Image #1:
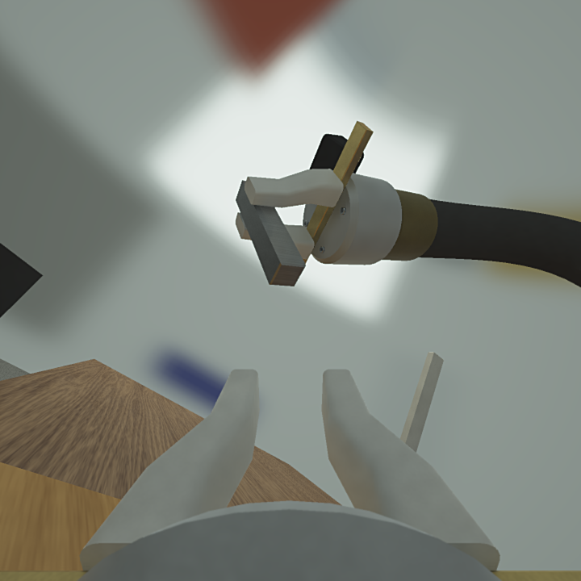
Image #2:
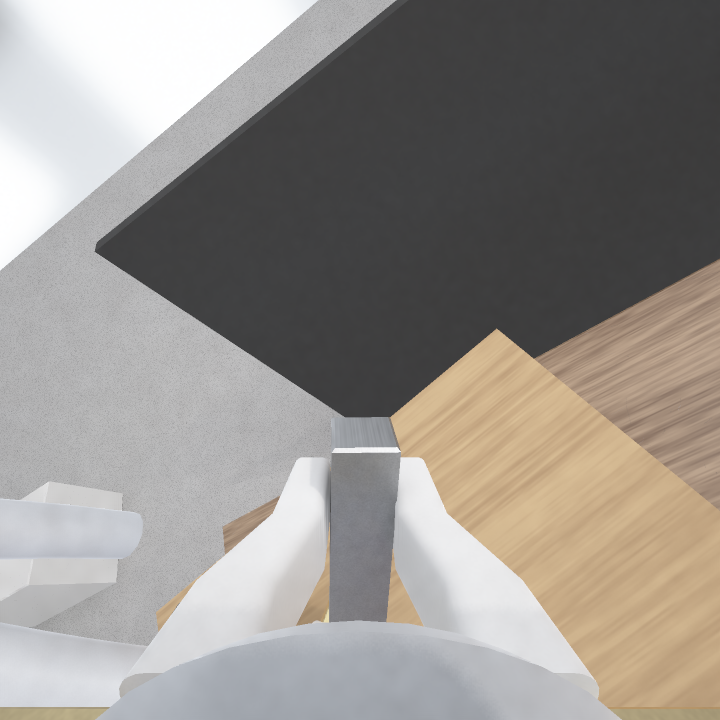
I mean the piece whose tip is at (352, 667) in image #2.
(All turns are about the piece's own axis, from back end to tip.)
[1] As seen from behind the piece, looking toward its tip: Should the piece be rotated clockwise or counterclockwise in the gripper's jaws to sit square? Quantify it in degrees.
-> clockwise, 5°
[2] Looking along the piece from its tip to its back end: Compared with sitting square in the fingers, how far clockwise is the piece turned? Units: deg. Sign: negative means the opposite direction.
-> 5
